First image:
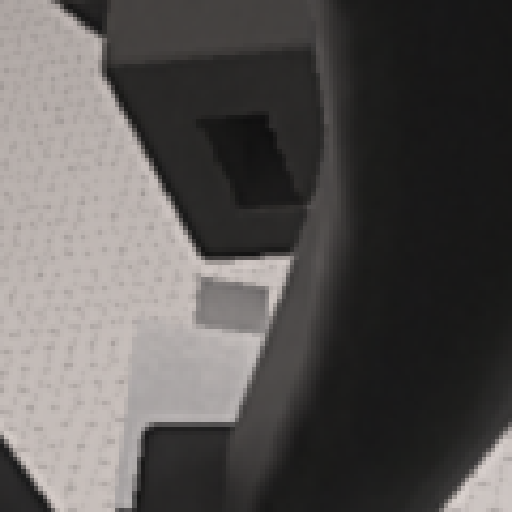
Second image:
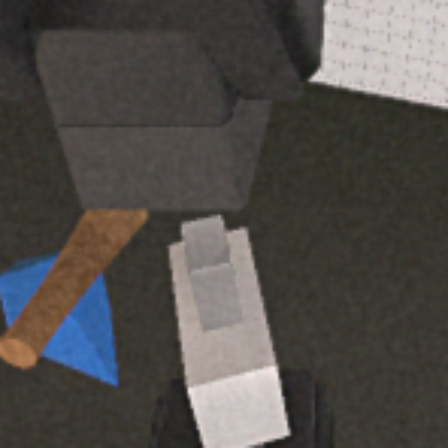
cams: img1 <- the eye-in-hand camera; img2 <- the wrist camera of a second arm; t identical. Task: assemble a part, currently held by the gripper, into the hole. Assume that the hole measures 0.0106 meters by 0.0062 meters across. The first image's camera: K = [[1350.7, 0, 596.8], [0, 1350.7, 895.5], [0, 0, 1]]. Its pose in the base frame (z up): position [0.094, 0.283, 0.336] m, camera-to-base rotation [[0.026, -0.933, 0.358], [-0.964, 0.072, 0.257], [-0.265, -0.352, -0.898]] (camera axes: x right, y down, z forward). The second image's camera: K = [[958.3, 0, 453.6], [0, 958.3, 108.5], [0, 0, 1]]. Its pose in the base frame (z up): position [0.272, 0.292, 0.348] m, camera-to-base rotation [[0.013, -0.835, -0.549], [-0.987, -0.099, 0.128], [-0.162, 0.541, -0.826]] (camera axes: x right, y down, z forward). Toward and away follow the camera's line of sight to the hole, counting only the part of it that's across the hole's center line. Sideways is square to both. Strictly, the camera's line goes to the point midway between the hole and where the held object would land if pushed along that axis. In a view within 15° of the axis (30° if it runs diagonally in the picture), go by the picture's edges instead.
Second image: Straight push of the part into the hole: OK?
No. Twist the part 18.2° counterclockwise, as seen from its back end. Then push it straight in.
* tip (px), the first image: (236, 319)
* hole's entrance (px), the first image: (252, 165)
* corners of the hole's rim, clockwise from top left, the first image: (198, 121), (265, 115), (303, 206), (240, 212)
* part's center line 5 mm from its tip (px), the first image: (232, 366)
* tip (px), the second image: (205, 242)
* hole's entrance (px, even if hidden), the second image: (184, 147)
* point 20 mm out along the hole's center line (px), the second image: (209, 257)
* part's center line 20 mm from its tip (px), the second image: (227, 336)
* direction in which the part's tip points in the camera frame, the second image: [0.00, -0.79, -0.61]
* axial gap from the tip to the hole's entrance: 17 mm
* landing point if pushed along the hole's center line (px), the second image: (183, 147)
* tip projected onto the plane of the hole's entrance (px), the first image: (251, 165)
